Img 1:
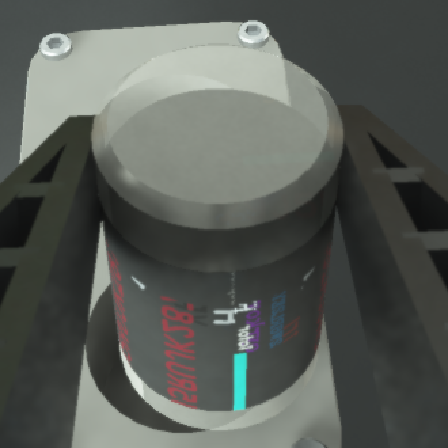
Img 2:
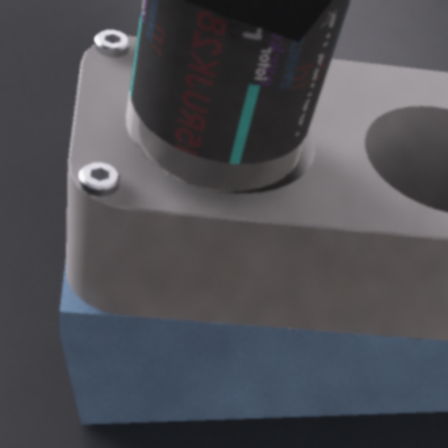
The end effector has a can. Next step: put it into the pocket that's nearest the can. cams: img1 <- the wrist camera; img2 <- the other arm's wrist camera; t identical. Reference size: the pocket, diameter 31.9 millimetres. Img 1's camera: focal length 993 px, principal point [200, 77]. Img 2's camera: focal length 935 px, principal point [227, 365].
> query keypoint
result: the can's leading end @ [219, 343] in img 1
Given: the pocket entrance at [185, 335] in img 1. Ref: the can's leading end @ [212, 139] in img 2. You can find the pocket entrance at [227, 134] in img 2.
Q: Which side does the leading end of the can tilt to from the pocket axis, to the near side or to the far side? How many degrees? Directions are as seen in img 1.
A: near side, 2.9°
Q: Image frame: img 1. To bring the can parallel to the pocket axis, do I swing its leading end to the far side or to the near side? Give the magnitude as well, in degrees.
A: far side, 2.9°
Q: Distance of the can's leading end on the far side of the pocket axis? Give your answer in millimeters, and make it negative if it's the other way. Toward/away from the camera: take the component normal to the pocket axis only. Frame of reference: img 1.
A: -3.2
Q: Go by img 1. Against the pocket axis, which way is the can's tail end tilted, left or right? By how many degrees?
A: right, 1.1°
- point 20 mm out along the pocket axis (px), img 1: [179, 266]
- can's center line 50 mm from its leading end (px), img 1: [217, 118]
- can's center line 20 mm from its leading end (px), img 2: [236, 37]
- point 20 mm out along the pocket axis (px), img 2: [245, 33]
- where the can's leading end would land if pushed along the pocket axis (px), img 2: [211, 151]
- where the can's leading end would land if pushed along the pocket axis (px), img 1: [219, 351]
